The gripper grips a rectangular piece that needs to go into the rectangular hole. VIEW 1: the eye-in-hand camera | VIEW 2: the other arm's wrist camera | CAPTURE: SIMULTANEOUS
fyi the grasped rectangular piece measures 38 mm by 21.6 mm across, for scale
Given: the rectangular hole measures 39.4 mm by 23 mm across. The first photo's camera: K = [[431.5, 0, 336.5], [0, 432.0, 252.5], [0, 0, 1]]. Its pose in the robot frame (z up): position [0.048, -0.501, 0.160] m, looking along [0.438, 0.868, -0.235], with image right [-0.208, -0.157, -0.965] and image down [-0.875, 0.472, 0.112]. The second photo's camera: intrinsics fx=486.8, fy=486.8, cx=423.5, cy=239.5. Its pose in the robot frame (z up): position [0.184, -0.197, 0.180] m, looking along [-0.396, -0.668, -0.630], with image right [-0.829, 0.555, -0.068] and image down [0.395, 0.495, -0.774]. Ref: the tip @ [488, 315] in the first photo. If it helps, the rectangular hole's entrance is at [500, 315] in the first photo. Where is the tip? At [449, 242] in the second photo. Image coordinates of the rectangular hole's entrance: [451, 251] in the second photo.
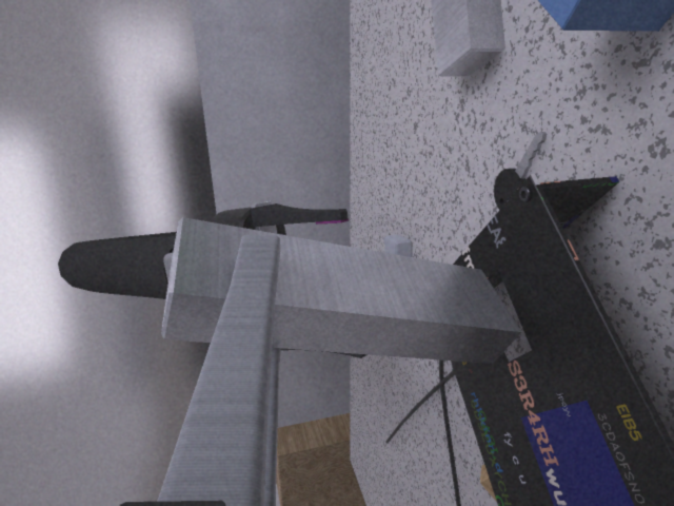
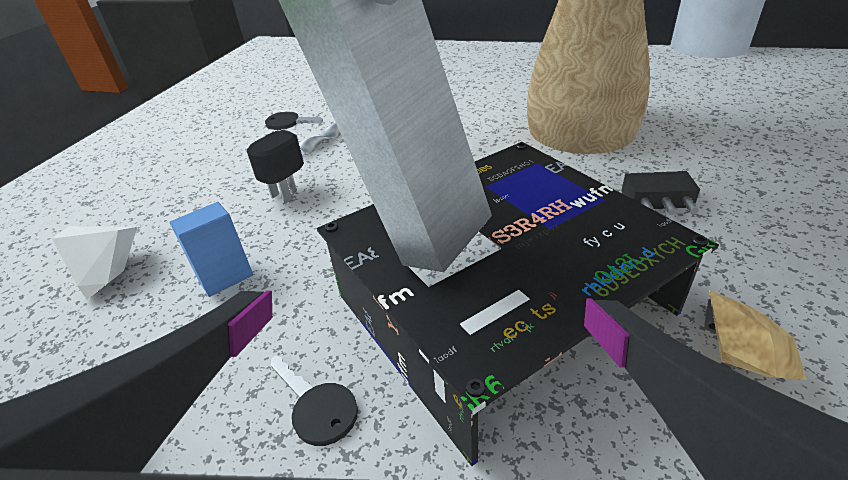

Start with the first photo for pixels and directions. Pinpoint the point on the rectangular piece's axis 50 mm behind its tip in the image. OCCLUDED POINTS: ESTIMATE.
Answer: [394, 303]
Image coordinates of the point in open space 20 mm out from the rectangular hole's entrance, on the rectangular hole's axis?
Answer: [461, 321]
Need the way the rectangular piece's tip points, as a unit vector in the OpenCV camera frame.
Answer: [0.92, 0.15, 0.37]
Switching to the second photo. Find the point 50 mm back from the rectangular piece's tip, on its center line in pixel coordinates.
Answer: [406, 134]
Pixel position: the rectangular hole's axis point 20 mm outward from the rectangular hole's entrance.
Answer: [449, 214]
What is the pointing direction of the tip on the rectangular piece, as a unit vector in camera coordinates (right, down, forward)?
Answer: [0.34, 0.80, 0.50]
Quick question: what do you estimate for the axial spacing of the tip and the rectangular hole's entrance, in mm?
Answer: 6 mm
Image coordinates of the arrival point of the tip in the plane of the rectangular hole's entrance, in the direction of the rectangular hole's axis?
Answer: [449, 252]
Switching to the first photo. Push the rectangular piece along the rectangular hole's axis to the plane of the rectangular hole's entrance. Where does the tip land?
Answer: [499, 313]
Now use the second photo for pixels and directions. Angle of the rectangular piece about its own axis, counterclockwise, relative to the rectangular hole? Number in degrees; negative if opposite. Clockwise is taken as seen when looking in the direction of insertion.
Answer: 21
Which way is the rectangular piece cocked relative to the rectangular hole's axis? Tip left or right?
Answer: Right
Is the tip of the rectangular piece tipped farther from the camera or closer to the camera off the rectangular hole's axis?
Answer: Closer
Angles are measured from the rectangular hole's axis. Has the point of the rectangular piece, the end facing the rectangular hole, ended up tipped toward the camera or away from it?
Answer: Toward the camera
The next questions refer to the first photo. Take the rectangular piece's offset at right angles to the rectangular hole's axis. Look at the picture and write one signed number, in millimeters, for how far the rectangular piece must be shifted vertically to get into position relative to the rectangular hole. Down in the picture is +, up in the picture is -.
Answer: +1 mm
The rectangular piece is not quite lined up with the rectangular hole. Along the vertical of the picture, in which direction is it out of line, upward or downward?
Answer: Upward
